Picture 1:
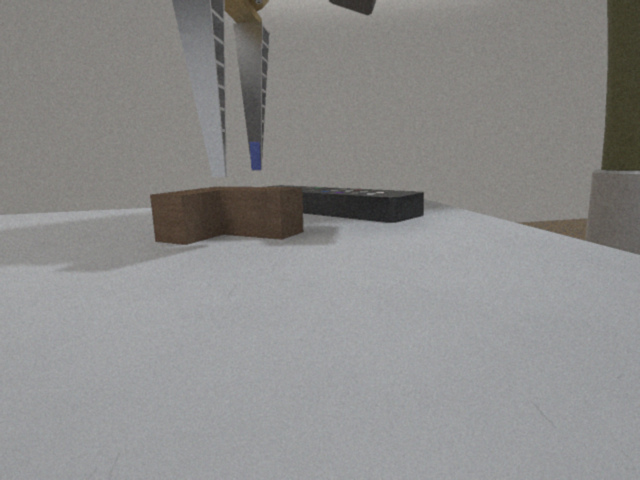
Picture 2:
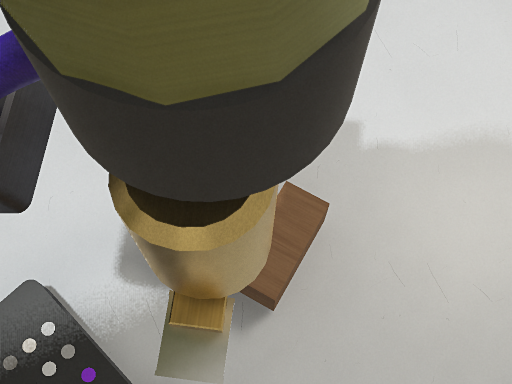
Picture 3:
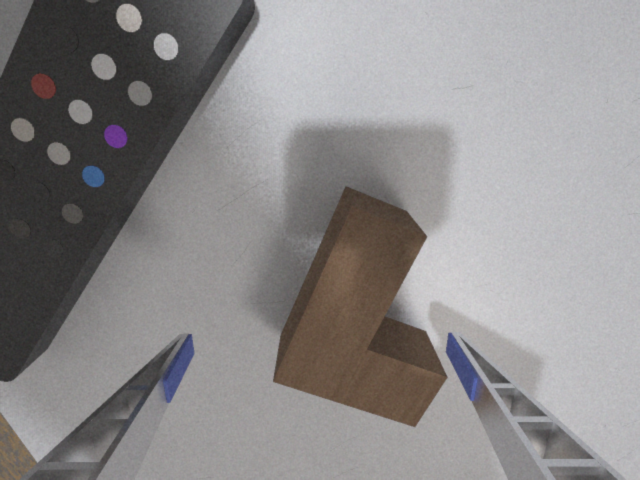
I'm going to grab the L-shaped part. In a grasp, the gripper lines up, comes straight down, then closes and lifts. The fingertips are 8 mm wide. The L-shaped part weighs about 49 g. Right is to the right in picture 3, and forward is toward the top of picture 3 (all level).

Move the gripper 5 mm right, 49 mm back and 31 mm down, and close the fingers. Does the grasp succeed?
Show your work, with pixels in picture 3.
Open fingertips: [239, 392] and [422, 391]
Their height above the table: 8 mm
Way in: clear.
The fingers overlap it by 21 mm from their tips.
They only catch its edge, so the first finger pushes it aside.
Answer: No

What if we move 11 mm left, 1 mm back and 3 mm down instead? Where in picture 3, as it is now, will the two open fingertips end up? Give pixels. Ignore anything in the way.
[164, 341] and [410, 339]
